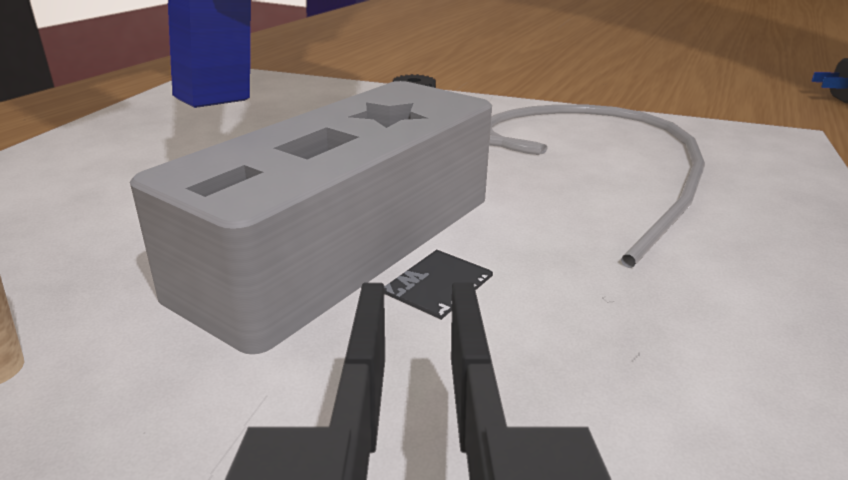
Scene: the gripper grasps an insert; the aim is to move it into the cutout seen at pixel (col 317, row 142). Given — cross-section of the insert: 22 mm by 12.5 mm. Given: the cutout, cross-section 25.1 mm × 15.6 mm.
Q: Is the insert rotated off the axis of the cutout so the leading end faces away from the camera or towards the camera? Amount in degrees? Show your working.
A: If it were straight, the insert would be seen about 73° from end-on
It's seen about 73° from end-on
Its rear end leans 73 - 73 = 0°
=> 0°
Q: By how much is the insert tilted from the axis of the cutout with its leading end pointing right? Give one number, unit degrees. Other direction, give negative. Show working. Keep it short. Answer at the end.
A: Leading end at (212, 100)
30 mm back along its center line: (210, 8)
If it were straight, that would be at (197, 8)
The difference has a component of 12.3 px right
At about 3.26 px/mm, that's 12.3 / 3.26 = 3.8 mm
Its rear end leans asin(3.8 / 30) = 7° that way, so its leading end points left
=> -7
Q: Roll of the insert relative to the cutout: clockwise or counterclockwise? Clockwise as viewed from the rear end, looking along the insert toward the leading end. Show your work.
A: Across its leading end, its midline runs from (185, 103) to (236, 96)
Matched to the cutout, that would run from (187, 104) to (234, 96)
So it's rolled about 5° clockwise
=> Clockwise
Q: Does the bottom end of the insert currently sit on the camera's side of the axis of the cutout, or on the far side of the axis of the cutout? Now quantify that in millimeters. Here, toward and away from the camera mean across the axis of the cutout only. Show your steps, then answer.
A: Leading end at (212, 100), cutout at (317, 142)
Gap along the axis ≈ 9.9 mm
Pushed straight in, it lands at (216, 127)
Its miss has a component of 22.1 px away from the camera
Scale that way ≈ 1.02 px/mm
Offset = 22.1 / 1.02 = 21.7 mm
=> 21.7 mm to the far side
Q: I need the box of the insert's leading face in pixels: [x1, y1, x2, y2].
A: [177, 92, 245, 108]
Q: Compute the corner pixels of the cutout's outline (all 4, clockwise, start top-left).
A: (273, 148), (326, 127), (359, 137), (307, 159)
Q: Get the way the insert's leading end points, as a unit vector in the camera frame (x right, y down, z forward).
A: [-0.13, 0.88, 0.46]
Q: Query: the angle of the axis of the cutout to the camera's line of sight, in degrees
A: 69
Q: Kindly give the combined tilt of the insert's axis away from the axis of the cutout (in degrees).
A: 7
